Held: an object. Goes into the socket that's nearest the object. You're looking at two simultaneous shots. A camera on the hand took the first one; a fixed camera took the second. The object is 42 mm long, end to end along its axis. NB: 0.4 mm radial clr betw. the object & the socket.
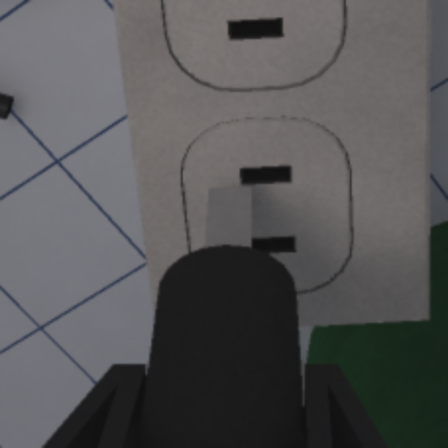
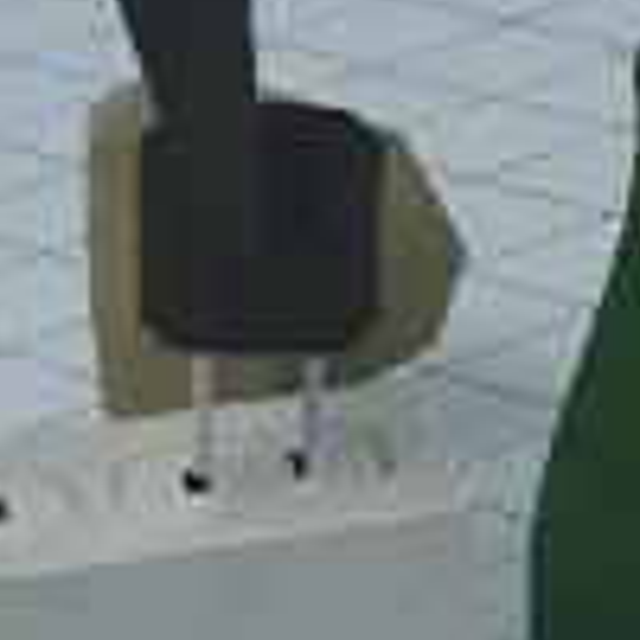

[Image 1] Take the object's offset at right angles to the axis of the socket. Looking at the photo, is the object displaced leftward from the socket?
Yes
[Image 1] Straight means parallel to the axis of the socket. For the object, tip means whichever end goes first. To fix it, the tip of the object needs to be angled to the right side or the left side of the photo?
It needs to be angled to the right side.
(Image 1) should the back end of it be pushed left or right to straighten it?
left
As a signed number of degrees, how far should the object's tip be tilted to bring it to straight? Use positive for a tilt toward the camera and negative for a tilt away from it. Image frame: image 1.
-7°
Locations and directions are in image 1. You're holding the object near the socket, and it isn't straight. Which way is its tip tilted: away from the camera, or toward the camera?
toward
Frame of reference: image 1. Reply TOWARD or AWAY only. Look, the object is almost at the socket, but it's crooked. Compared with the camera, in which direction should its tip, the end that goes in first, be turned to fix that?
AWAY
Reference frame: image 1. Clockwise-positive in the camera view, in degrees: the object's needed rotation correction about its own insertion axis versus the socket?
-3°
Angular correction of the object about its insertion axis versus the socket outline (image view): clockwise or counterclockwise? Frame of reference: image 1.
counterclockwise
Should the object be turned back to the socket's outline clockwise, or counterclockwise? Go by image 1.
counterclockwise
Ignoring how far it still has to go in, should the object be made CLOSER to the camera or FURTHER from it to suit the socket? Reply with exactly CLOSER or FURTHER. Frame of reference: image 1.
CLOSER
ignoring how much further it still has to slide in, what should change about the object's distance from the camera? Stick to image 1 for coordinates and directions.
make it closer
